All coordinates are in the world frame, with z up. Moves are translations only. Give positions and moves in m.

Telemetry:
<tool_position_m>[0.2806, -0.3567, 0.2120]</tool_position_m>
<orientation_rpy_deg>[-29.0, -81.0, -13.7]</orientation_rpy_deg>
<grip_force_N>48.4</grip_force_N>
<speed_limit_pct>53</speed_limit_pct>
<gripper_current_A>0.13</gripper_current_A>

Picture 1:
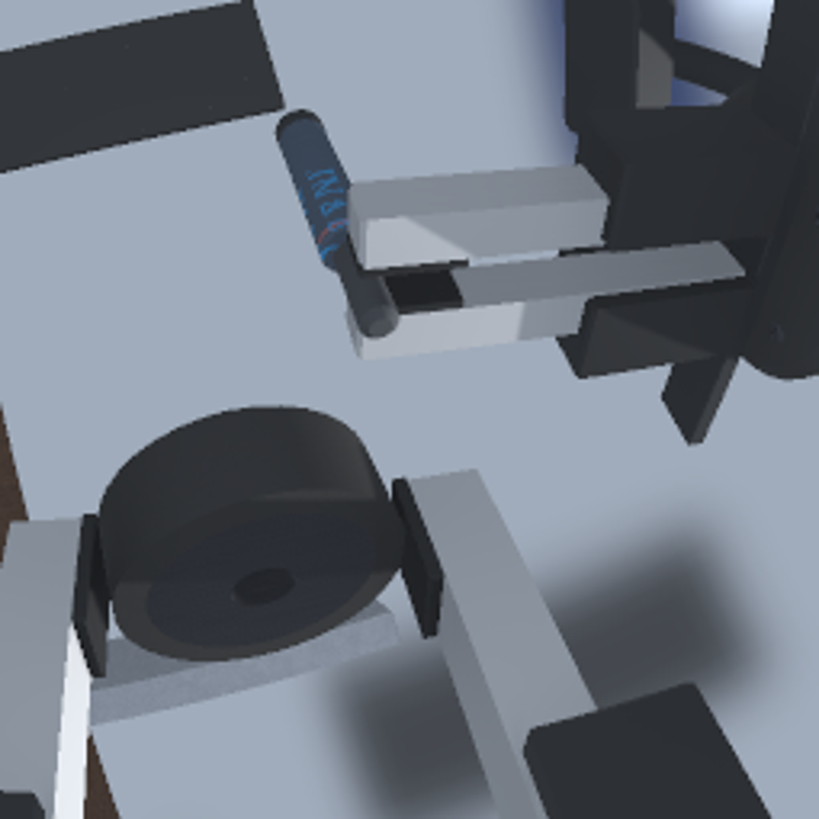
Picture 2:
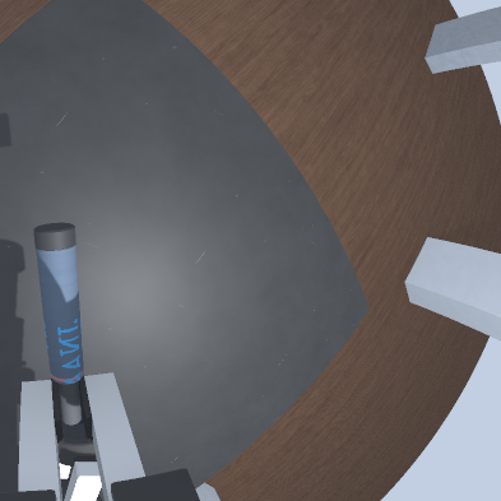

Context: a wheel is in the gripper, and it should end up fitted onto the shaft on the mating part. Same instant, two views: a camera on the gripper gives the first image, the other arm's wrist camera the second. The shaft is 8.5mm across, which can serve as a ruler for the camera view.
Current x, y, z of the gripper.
[0.2806, -0.3567, 0.2120]

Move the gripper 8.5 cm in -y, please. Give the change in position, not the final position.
[0.0000, -0.0850, 0.0000]
